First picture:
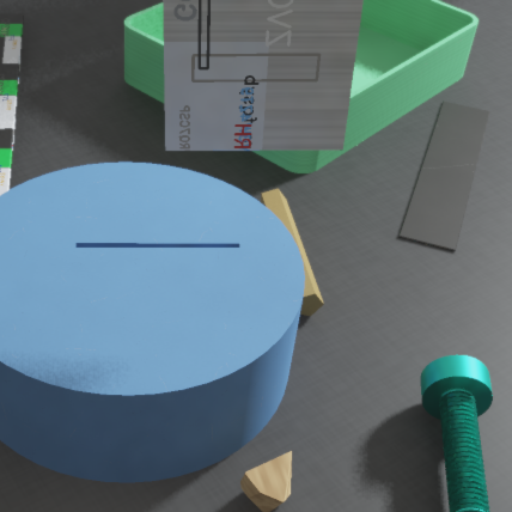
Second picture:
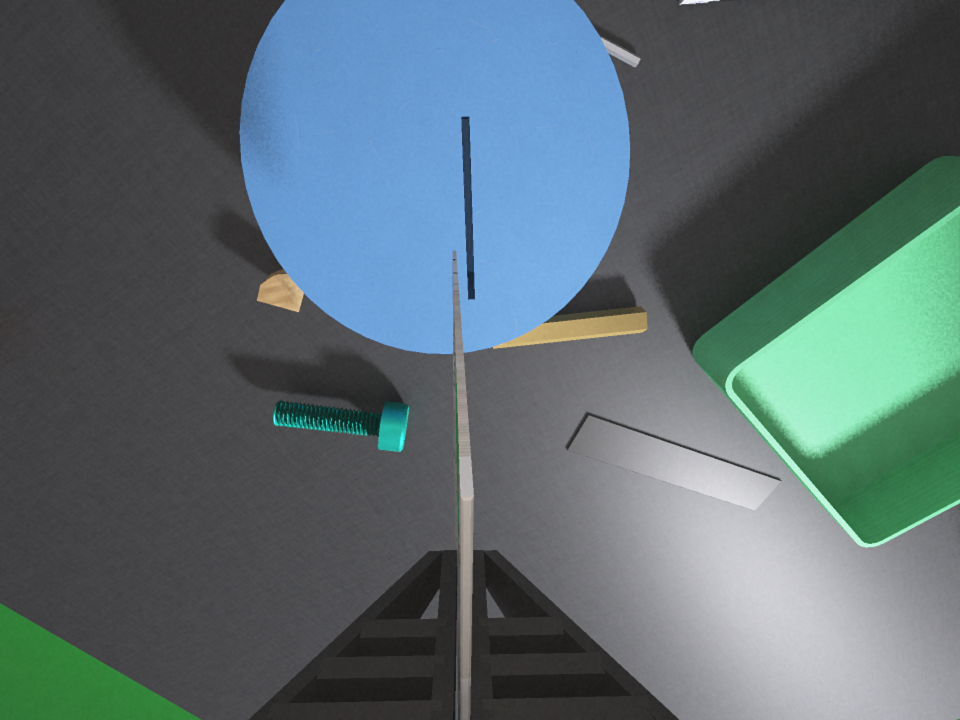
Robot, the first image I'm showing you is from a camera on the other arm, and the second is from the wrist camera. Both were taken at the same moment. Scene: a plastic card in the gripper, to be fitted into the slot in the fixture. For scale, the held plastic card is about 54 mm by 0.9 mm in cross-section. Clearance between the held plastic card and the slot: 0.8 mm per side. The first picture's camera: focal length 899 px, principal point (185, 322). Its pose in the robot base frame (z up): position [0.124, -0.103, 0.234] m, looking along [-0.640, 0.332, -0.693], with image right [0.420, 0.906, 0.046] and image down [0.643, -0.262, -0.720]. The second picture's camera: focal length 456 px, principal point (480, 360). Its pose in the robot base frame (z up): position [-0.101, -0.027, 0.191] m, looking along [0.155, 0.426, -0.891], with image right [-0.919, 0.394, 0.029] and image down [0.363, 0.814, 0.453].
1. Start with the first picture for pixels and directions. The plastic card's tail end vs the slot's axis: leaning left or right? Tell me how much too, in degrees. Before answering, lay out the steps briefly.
Tip at (254, 150)
30 mm back along its center line: (259, 57)
If it were straight, that would be at (264, 59)
The difference has a component of 5.0 px left
At about 3.55 px/mm, that's 5.0 / 3.55 = 1.4 mm
Its tail end leans asin(1.4 / 30) = 3° that way, so its tip points right
Answer: left, 3 deg
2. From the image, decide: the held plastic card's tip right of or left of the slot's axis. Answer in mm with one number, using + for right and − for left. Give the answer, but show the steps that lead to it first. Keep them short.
Tip at (254, 150), slot at (158, 245)
Gap along the axis ≈ 41.3 mm
Pushed straight in, it lands at (242, 254)
Its miss has a component of 84.3 px right
Scale that way ≈ 2.97 px/mm
Offset = 84.3 / 2.97 = 28.4 mm
Answer: 28.4
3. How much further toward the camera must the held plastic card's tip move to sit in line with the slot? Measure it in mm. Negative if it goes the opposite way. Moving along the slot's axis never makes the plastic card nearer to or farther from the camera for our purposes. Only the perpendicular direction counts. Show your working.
Tip at (254, 150), slot at (158, 245)
Gap along the axis ≈ 41.3 mm
Pushed straight in, it lands at (242, 254)
Its miss has a component of 3.4 px toward the camera
Scale that way ≈ 1.88 px/mm
Offset = 3.4 / 1.88 = 1.8 mm
Answer: -1.8
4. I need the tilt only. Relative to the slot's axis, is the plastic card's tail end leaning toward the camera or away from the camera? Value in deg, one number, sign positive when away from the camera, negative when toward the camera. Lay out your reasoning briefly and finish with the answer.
If it were straight, the plastic card would be seen about 57° from end-on
It's seen about 59° from end-on
Its tail end leans 59 - 57 = 2° away from the camera, so its tip points toward the camera
Answer: 2
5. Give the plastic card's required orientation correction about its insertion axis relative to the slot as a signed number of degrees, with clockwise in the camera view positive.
-3°
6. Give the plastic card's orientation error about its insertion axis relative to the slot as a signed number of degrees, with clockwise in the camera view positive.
3°
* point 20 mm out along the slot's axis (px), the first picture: (159, 197)
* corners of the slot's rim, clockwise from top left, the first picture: (75, 243), (239, 243), (240, 247), (75, 247)
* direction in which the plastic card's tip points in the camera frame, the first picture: [0.00, 0.74, 0.67]
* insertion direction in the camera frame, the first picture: [-0.05, 0.72, 0.69]
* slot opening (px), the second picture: (468, 216)
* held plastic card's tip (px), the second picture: (454, 353)
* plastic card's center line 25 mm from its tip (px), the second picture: (456, 400)
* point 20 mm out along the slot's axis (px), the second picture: (469, 228)
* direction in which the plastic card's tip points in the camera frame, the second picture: [-0.06, -0.41, 0.91]
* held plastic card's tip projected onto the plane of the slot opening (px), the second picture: (457, 300)
